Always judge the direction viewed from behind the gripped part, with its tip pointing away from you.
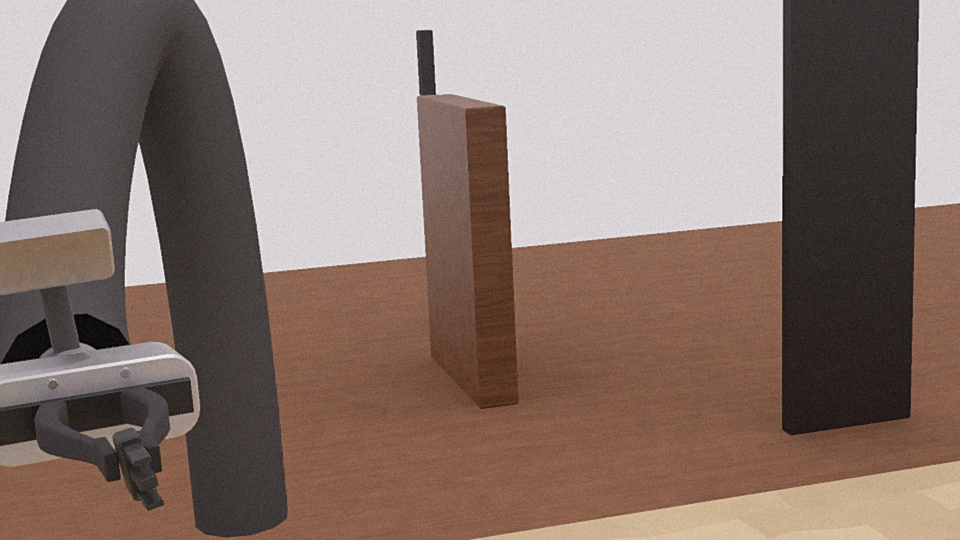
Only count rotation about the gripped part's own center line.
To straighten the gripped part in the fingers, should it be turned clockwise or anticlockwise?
anticlockwise
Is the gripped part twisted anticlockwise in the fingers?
no
